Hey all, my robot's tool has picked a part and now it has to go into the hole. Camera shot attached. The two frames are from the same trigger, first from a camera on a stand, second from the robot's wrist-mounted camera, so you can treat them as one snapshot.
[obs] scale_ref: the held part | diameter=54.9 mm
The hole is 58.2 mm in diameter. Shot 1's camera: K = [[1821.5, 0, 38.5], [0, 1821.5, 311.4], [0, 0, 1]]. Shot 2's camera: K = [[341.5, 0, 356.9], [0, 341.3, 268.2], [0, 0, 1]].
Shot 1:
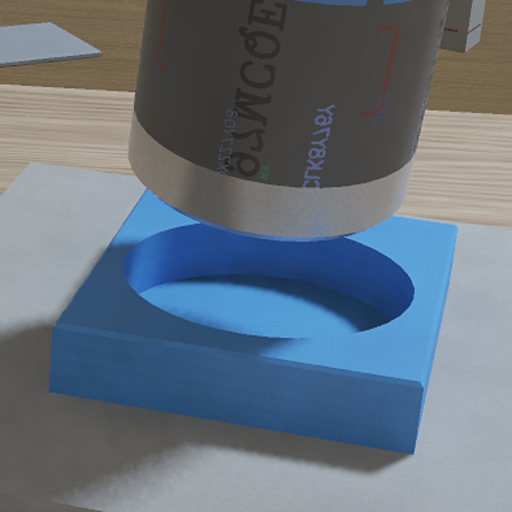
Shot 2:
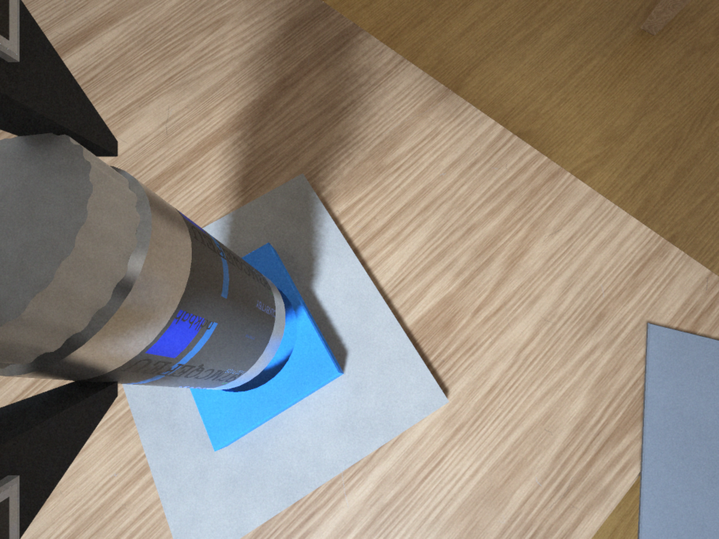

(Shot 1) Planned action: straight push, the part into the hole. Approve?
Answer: No. Tilt the part's tail end 4 deg left and 7 deg away from the camera, pivoting on its leading end. Shift the part 2.5 mm right and 2.1 mm toward the camera. Then slide it straight in.
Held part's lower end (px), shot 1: [265, 175]
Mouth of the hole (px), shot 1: [267, 275]
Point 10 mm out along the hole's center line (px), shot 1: [272, 229]
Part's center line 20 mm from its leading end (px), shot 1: [281, 83]
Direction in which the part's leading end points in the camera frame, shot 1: [-0.09, 0.84, 0.53]
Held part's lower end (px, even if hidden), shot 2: [230, 326]
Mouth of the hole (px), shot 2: [241, 332]
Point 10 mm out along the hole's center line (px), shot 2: [233, 329]
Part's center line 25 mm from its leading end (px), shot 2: [196, 313]
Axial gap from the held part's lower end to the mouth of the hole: 20.2 mm
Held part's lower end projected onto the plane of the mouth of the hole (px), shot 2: [247, 332]
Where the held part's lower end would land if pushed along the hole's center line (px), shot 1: [255, 270]
